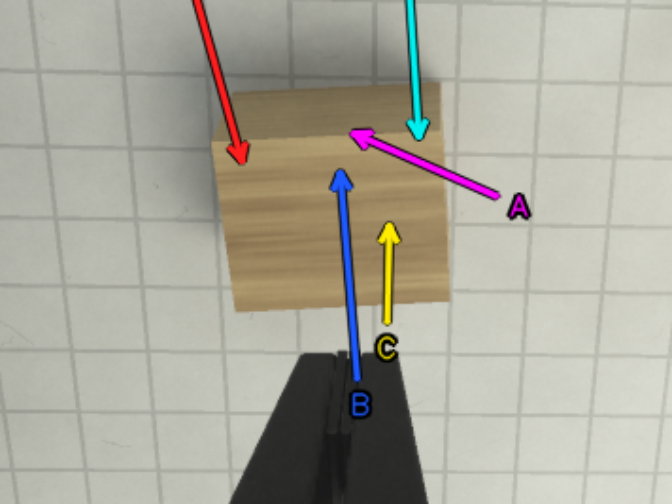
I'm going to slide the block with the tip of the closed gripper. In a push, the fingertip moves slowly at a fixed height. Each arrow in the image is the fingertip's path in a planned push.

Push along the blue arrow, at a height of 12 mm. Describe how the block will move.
It slides along with almost no turn.
